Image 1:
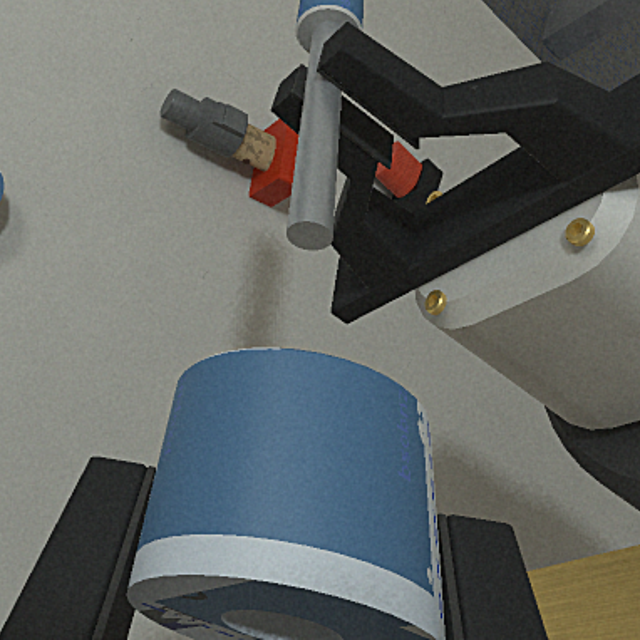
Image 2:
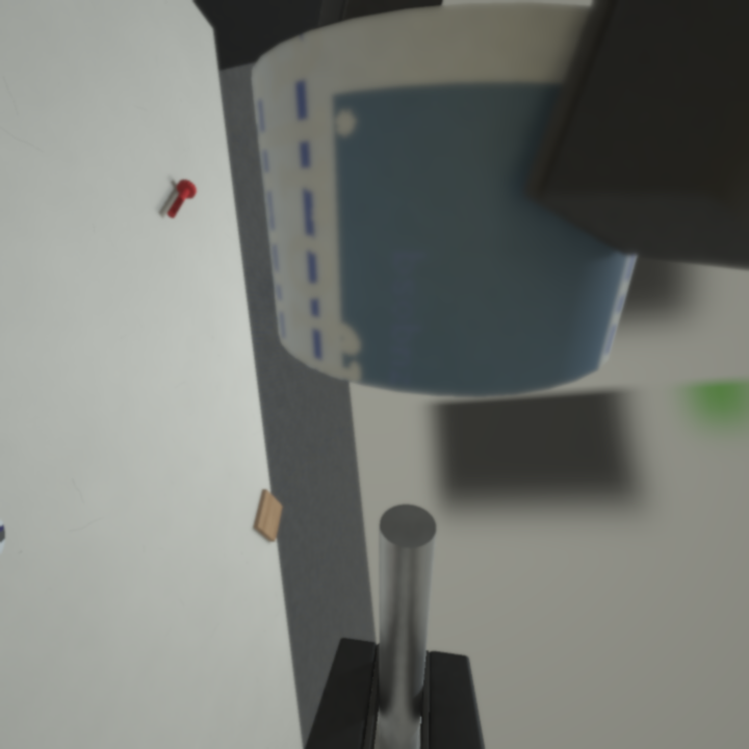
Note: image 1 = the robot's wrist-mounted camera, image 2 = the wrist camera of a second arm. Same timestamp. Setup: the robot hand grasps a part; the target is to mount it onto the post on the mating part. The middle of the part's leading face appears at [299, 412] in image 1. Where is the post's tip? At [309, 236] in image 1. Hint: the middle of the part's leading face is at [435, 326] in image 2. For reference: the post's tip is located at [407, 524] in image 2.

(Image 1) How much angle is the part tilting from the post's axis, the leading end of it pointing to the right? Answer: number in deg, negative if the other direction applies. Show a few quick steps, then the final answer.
Leading end at [299, 412]
10 mm back along its center line: [290, 516]
If it were straight, that would be at [290, 516]
The difference has a component of 0.3 px to the right
At about 9.84 px/mm, that's 0.3 / 9.84 = 0.0 mm
Its rear end leans asin(0.0 / 10) = 0° that way
So: 0
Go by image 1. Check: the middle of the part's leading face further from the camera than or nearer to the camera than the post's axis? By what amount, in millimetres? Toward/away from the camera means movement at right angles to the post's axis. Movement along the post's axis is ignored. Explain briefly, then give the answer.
Image 1: leading end at [299, 412], post at [309, 236]
Image 2: leading end at [435, 326], post at [407, 524]
Let g be the gap along the axis, d the offset away from image 1's camera, and s the offset to the right in image 1
s ≈ 0.8 mm
In image 1 it looks 19.5 mm out along the axis: 0.81 g + 0.59 d = 19.5
In image 2 it looks 17.9 mm out along the axis: 0.7 g - 0.4 d - 0.59 s = 17.9
Solving: g = 25.3 mm, d = -1.7 mm
So: Nearer, 1.7 mm
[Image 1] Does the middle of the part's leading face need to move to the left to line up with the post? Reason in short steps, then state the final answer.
Leading end at [299, 412], post at [309, 236]
Gap along the axis ≈ 25.2 mm
Pushed straight on, it lands at [315, 229]
Its miss has a component of 5.3 px to the right
Scale that way ≈ 6.78 px/mm
Offset = 5.3 / 6.78 = 0.8 mm
So: Yes
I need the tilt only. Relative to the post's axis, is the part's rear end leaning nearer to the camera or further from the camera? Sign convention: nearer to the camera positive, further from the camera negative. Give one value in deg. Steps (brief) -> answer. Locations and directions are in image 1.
If it were straight, the part would be seen about 68° from end-on
It's seen about 67° from end-on
Its rear end leans 68 - 67 = 1° nearer to the camera, so its leading end points further from the camera
So: 1
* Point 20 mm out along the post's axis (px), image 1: [296, 372]
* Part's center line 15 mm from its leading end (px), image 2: [448, 145]
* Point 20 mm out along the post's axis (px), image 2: [414, 376]
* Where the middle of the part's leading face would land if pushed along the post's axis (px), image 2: [422, 523]
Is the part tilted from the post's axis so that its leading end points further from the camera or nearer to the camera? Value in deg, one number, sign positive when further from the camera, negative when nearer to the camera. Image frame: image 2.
0
